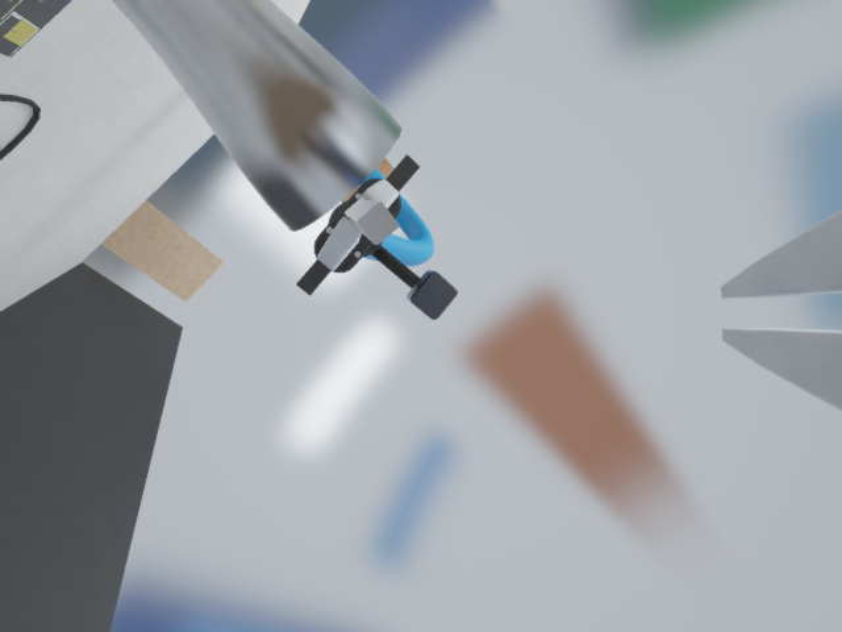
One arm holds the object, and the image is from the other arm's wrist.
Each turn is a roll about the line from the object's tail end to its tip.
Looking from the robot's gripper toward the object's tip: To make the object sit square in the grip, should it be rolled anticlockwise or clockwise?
clockwise

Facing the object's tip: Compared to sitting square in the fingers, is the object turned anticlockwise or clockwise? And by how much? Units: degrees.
clockwise, 8.6 deg

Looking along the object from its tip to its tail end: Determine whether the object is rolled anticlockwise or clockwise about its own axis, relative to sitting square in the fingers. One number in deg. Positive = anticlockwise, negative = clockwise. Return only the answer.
-8.6

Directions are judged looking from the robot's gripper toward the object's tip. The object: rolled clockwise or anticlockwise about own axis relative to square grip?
anticlockwise
